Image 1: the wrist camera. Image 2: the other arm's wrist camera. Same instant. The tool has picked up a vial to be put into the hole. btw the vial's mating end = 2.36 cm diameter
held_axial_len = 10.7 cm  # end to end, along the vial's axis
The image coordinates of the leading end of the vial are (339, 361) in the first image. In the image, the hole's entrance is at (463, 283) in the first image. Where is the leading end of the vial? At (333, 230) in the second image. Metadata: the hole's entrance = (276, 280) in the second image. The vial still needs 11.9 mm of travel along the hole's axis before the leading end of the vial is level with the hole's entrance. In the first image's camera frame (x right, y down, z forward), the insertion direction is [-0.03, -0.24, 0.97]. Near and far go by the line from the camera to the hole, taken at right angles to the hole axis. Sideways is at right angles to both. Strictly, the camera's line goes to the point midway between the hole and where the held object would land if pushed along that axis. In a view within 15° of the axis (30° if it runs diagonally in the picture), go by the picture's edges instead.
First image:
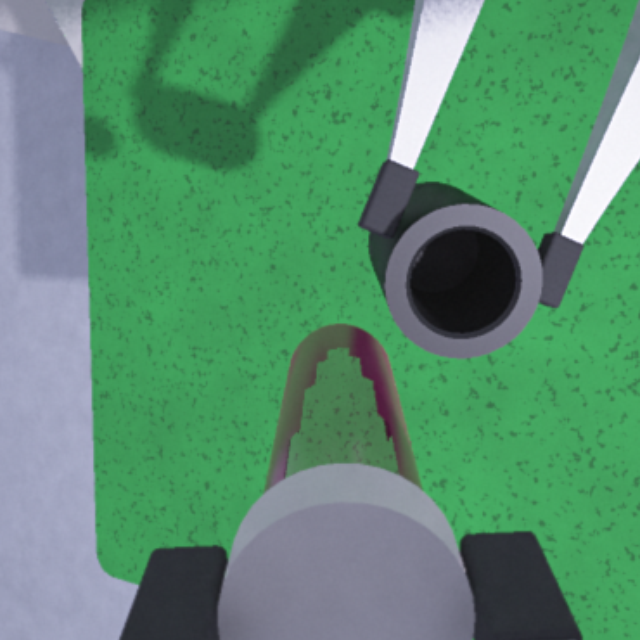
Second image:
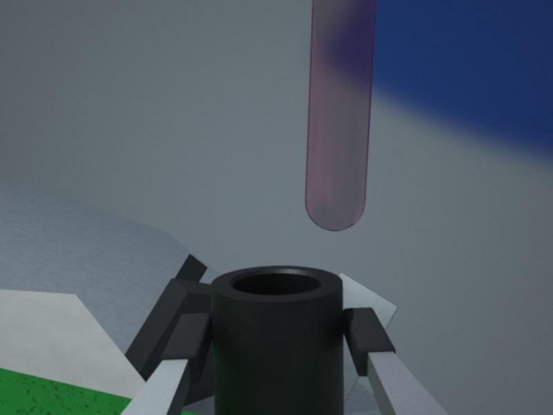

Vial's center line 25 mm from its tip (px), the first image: (340, 392)
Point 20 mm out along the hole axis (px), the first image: (480, 302)
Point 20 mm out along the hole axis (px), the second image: (275, 215)
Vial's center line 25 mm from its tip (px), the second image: (336, 167)
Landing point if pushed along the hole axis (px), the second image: (333, 260)
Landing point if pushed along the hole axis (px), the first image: (337, 346)
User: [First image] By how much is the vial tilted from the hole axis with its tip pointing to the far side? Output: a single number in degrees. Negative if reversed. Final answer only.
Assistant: 3
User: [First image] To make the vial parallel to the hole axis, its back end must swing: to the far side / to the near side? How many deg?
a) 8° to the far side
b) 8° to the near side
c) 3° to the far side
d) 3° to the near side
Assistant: c
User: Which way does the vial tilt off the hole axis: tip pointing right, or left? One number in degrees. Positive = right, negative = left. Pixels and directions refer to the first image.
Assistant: 0
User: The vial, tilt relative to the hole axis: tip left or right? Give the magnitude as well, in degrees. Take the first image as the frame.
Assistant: 0°
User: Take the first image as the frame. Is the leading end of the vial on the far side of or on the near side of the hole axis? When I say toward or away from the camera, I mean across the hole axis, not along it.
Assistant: Far side
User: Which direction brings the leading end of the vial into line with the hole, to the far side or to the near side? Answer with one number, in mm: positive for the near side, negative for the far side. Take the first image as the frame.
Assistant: 2.3
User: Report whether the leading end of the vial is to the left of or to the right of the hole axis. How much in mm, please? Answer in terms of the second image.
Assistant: 19.8 mm right
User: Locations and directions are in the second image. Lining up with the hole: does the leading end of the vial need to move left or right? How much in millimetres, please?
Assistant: 19.8 mm left
